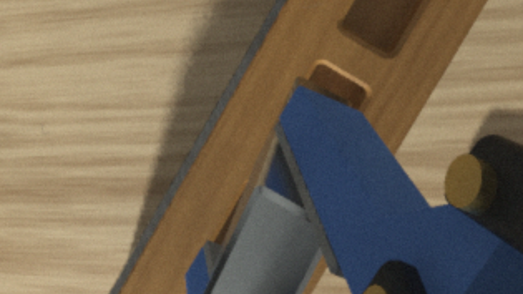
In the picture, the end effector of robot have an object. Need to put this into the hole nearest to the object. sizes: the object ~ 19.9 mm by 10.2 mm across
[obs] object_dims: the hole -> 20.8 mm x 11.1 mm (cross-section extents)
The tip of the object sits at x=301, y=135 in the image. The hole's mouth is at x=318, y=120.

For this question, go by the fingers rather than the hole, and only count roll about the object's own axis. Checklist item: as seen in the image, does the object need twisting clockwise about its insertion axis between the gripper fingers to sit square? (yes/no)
Yes
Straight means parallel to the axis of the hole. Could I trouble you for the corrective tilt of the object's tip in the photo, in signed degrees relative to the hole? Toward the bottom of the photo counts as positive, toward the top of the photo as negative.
+6°
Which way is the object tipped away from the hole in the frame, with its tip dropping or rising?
rising
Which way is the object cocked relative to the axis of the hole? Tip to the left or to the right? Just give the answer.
right
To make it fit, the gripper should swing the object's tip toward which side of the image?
Left
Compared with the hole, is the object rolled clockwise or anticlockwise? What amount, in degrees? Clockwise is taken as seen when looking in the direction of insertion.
anticlockwise, 5°
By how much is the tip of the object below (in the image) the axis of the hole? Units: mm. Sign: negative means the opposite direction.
-3
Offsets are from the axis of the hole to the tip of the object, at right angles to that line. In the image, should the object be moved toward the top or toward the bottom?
Bottom
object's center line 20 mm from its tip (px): x=287, y=186
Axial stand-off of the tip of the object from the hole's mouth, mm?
Unclear from nearly end-on: about 17 to 35 mm. A look from the side would settle it.
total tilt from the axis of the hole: 8°
